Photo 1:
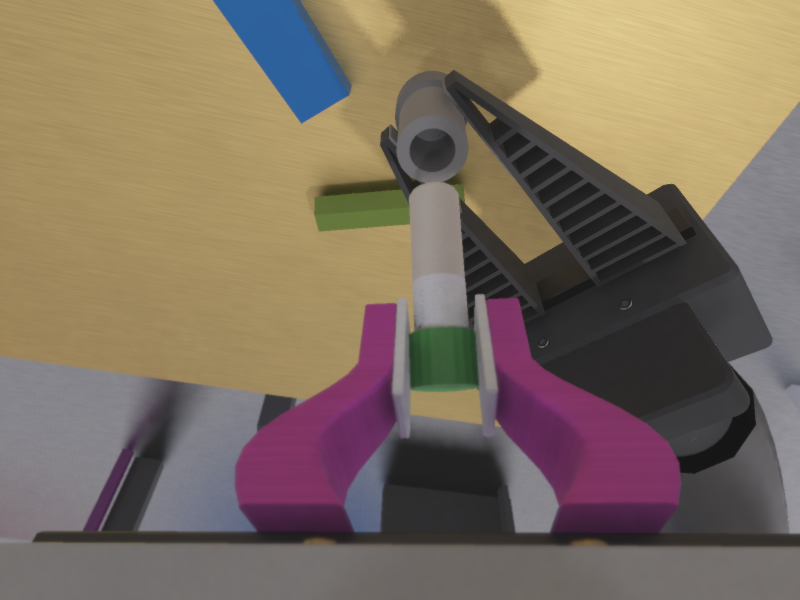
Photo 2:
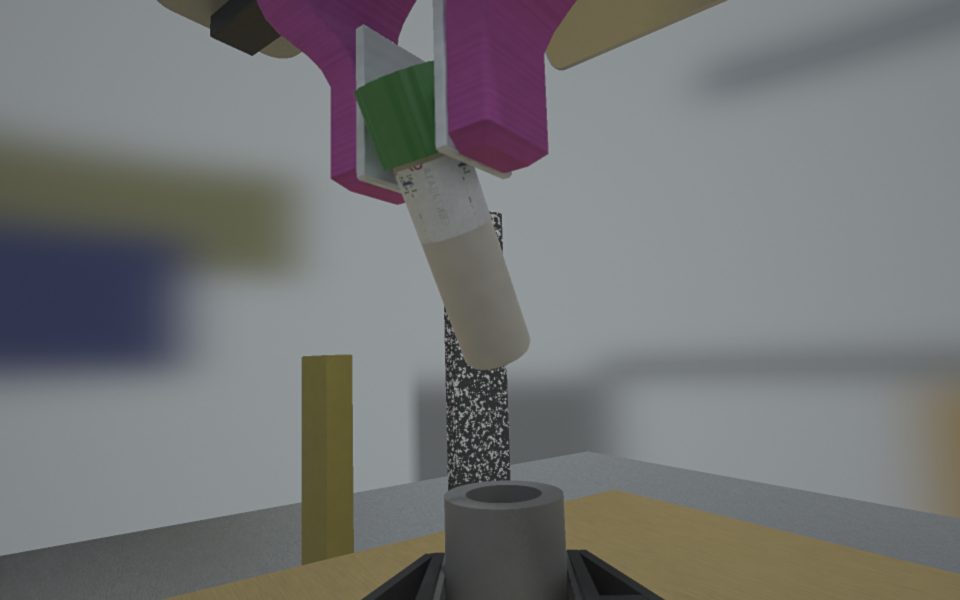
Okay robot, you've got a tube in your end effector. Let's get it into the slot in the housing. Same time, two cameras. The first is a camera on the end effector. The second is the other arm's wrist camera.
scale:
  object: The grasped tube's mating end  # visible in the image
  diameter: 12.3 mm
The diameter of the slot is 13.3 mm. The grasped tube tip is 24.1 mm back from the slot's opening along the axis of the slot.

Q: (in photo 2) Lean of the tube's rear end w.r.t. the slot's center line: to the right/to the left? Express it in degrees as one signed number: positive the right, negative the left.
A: -16
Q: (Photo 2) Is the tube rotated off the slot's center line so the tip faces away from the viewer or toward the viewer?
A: away
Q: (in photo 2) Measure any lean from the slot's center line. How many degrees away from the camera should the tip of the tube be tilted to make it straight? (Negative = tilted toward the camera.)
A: -25°
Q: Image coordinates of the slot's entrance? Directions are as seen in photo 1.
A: (432, 151)
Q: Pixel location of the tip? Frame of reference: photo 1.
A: (433, 194)
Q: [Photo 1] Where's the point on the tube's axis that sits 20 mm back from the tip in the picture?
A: (437, 268)
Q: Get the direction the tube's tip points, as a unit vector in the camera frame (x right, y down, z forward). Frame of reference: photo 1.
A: [-0.03, -0.95, 0.30]
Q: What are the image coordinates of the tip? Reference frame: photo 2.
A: (499, 353)
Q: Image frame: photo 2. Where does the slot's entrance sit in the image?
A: (503, 493)
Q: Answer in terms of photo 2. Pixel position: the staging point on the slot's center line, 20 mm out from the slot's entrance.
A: (499, 377)
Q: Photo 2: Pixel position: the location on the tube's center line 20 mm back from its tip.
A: (462, 249)
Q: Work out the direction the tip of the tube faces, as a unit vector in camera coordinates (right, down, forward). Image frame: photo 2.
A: [0.31, 0.90, 0.31]
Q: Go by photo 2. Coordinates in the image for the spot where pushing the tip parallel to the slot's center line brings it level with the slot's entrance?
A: (503, 493)
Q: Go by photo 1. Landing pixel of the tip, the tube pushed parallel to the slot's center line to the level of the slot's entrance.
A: (432, 150)
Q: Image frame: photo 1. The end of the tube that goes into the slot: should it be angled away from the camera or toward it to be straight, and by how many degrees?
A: Away from the camera, 29°
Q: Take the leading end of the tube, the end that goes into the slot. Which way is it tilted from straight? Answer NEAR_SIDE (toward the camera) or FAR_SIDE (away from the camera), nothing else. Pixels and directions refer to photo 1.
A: NEAR_SIDE
